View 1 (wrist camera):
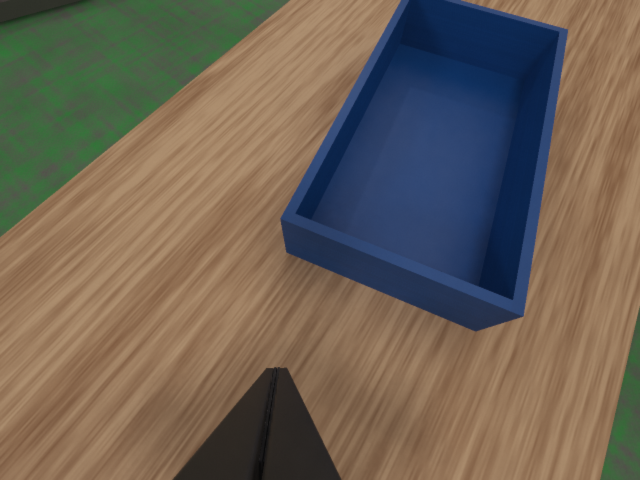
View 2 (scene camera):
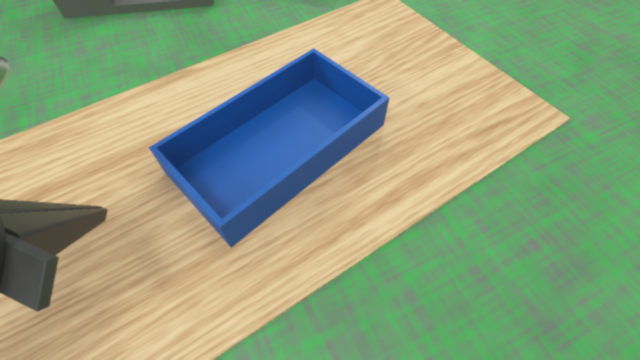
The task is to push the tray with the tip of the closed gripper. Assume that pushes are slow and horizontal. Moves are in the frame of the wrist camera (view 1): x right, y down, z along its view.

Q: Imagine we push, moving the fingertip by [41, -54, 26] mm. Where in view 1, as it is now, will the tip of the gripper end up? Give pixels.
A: [390, 210]

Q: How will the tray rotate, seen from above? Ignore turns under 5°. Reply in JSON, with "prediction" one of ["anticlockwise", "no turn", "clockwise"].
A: {"prediction": "no turn"}

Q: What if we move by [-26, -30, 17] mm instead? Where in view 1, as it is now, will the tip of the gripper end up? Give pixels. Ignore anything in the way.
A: [213, 273]

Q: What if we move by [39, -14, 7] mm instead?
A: [397, 323]

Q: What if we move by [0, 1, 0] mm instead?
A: [275, 380]
